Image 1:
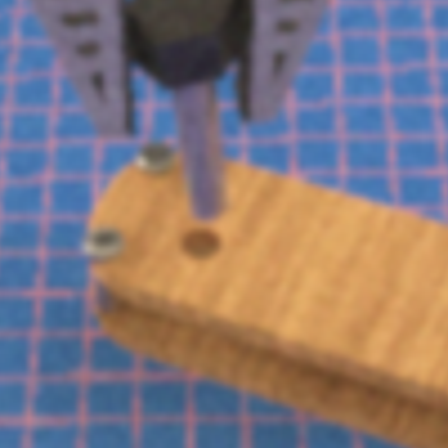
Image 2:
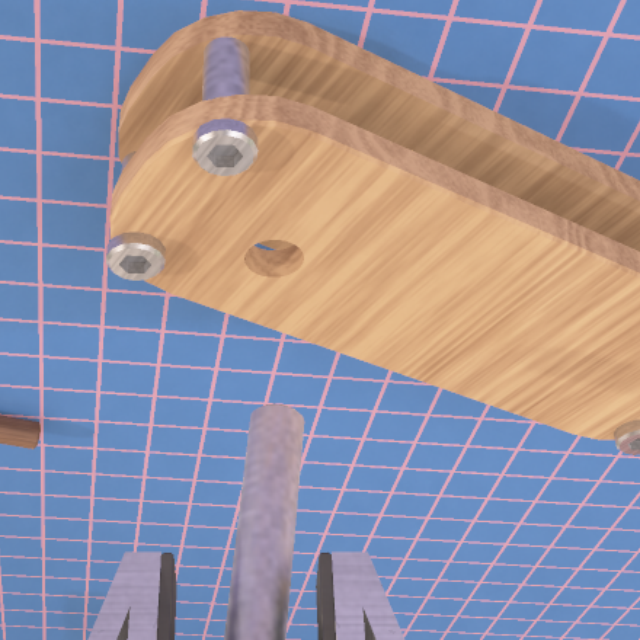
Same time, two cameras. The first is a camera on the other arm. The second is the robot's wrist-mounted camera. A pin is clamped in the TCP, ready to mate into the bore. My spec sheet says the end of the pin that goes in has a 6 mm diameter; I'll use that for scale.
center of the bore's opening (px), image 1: (201, 244)
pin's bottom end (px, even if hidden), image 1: (210, 208)
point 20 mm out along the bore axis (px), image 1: (202, 151)
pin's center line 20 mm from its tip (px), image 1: (195, 104)
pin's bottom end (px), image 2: (277, 416)
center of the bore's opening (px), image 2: (274, 258)
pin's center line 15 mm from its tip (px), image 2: (264, 542)
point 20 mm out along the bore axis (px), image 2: (277, 409)
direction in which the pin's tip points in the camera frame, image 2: [0.10, -0.77, 0.63]
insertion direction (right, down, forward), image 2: [0.00, -0.77, 0.64]
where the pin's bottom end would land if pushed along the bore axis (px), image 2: (275, 299)
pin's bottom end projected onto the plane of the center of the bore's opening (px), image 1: (209, 280)
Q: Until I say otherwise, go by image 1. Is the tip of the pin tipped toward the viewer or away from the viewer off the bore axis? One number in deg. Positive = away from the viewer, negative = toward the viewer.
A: 1
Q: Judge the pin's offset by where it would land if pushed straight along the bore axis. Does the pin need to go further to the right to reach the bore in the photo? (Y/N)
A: N
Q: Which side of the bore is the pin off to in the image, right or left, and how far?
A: Right, 1 mm
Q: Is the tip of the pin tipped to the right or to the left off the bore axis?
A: right
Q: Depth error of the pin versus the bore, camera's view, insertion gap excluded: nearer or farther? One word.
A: nearer
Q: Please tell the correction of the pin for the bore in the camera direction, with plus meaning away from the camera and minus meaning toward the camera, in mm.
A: +8 mm
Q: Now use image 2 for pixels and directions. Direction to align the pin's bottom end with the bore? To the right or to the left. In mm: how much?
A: 0 mm
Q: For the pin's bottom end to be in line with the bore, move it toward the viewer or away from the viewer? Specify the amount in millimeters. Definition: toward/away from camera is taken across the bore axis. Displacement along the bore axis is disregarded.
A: 8 mm toward
